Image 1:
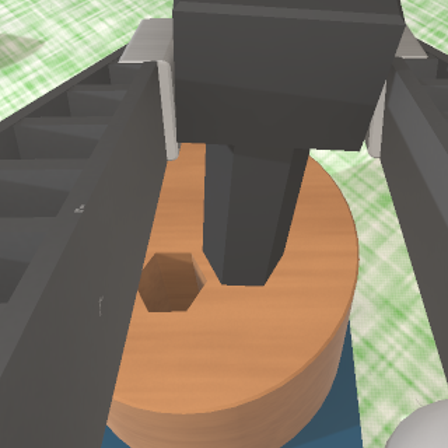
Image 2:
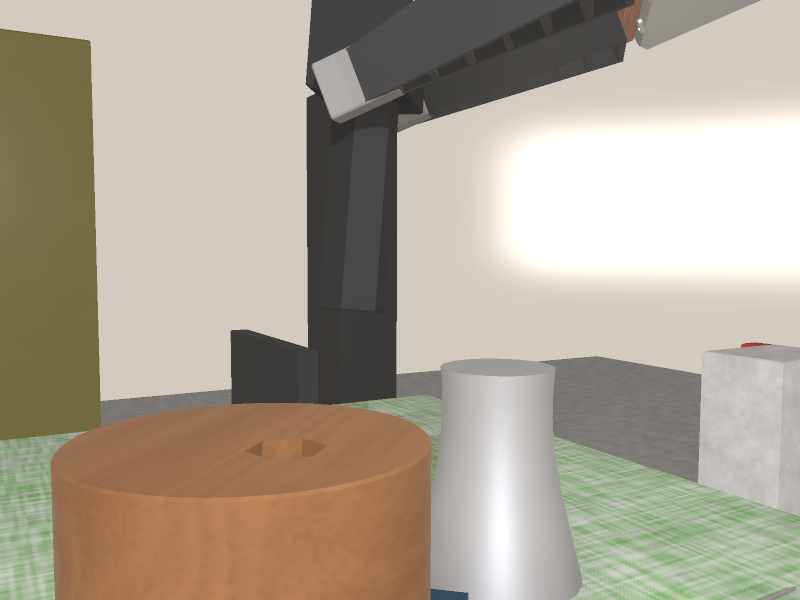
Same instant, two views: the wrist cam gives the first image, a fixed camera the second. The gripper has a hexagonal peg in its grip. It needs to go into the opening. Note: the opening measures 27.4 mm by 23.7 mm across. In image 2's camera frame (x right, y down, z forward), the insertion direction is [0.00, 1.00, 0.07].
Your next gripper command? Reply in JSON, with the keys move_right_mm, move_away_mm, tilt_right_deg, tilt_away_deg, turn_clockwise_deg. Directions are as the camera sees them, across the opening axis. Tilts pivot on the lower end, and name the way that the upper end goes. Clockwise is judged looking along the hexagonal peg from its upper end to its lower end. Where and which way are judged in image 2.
{"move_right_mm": -22.5, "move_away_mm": -22.4, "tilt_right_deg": -4, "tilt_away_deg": -5, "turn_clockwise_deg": 0}
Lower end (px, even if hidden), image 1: (243, 253)
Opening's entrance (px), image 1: (170, 281)
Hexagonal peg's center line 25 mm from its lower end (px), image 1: (249, 210)
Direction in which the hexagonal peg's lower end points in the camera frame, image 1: [-0.08, 0.62, 0.78]
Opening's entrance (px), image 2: (286, 448)
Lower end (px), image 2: (351, 310)
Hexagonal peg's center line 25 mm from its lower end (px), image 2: (356, 241)
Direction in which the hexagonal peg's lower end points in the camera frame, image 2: [-0.07, 1.00, -0.02]
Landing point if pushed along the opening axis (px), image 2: (351, 430)
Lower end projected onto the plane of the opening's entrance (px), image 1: (247, 315)

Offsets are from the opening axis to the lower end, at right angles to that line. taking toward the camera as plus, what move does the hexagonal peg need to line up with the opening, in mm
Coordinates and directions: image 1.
-19.3 mm

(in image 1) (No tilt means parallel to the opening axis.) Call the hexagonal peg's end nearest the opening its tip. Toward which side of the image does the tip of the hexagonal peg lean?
Left

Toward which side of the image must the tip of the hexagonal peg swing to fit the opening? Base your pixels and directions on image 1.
Right
